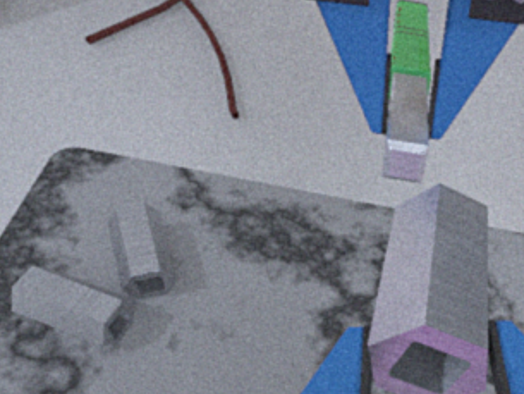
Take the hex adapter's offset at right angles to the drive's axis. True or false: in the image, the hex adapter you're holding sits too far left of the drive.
False
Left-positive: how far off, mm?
-10.3 mm
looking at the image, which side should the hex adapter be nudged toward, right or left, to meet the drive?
left
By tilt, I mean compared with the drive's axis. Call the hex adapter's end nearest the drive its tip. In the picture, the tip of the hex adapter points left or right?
right
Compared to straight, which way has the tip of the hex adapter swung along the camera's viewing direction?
Toward the camera
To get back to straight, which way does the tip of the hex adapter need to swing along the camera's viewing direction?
Away from the camera
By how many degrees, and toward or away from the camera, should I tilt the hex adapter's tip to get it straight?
4 degrees, away from the camera.
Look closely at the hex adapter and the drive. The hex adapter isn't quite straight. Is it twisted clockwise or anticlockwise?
clockwise
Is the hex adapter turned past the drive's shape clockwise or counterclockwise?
clockwise
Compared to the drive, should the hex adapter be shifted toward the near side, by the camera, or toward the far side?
Toward the near side, 2.7 mm.
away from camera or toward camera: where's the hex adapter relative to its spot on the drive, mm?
away from camera, 2.7 mm
